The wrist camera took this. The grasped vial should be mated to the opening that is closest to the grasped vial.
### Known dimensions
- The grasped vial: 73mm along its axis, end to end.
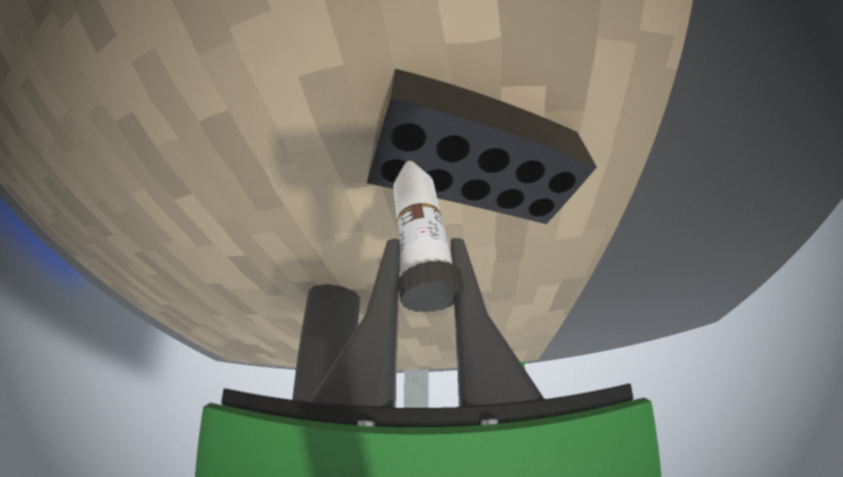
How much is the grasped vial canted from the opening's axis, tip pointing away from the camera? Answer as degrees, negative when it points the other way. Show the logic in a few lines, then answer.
If it were straight, the grasped vial would be seen about 40° from end-on
It's seen about 38° from end-on
Its back end leans 40 - 38 = 2° toward the camera, so its tip points away from the camera
Answer: 2

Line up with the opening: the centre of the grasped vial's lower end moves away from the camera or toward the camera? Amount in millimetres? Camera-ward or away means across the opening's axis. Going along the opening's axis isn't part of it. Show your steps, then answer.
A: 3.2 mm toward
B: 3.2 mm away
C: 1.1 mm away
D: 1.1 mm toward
Tip at [409, 164], opening at [408, 137]
Gap along the axis ≈ 27.1 mm
Pushed straight in, it lands at [410, 133]
Its miss has a component of 4.6 px toward the camera
Scale that way ≈ 1.45 px/mm
Offset = 4.6 / 1.45 = 3.2 mm
Answer: B

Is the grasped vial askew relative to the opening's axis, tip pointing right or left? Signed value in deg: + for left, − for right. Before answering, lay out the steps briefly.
Tip at [409, 164]
50 mm back along its center line: [423, 245]
If it were straight, that would be at [406, 248]
The difference has a component of 16.7 px right
At about 2.59 px/mm, that's 16.7 / 2.59 = 6.4 mm
Its back end leans asin(6.4 / 50) = 7° that way, so its tip points left
Answer: 7

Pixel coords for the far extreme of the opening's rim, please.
[407, 151]

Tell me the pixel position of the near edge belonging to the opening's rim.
[409, 122]
